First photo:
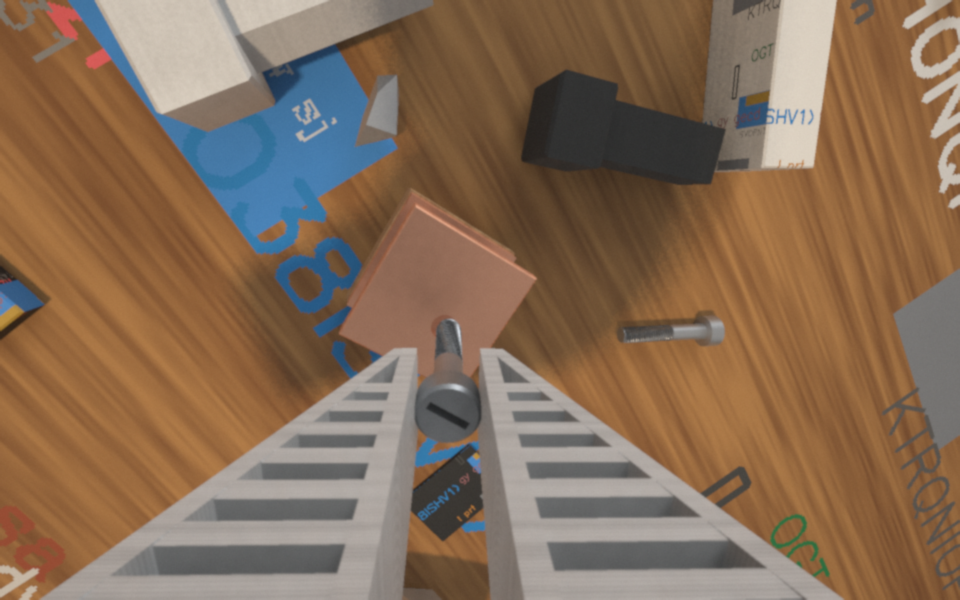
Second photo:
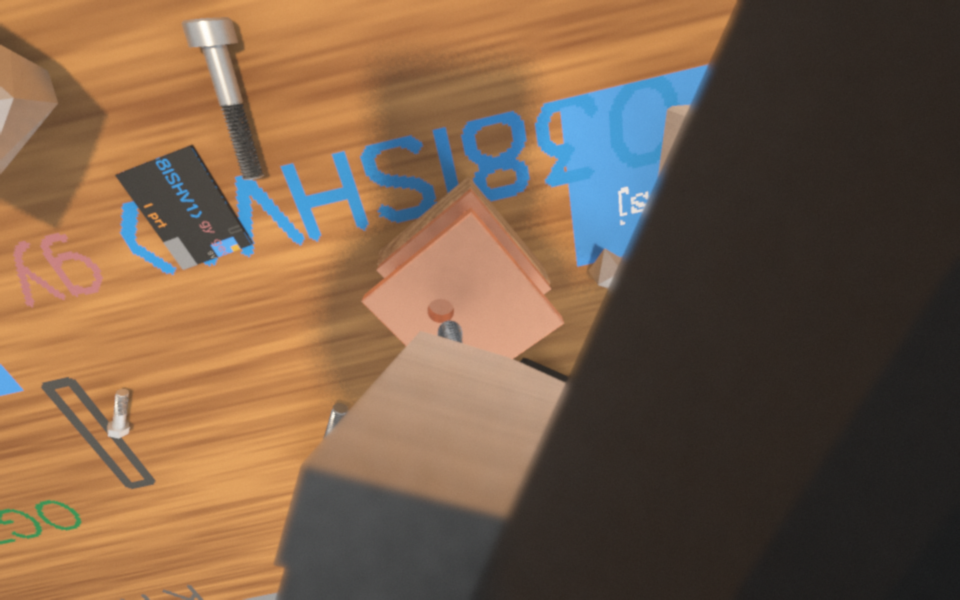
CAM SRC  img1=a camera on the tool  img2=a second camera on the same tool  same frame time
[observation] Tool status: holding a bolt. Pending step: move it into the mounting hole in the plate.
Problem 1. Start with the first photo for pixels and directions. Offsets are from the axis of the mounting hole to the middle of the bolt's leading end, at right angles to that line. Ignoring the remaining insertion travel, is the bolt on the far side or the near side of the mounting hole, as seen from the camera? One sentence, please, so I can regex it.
It is on the near side.
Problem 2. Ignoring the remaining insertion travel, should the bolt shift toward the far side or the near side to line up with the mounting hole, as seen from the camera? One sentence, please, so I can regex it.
It should shift toward the far side.
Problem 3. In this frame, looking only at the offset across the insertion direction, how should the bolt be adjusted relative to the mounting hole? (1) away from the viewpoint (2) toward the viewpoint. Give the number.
1
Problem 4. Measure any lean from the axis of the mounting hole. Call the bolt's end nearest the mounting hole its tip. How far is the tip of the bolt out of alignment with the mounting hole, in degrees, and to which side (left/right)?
6 degrees, right
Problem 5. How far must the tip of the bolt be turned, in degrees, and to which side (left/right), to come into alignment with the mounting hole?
6 degrees, left
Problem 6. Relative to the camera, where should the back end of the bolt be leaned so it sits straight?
Away from the camera
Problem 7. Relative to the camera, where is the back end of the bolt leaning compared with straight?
Toward the camera
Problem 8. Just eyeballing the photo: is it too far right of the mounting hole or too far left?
It's too far right.
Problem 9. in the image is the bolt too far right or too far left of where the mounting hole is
too far right
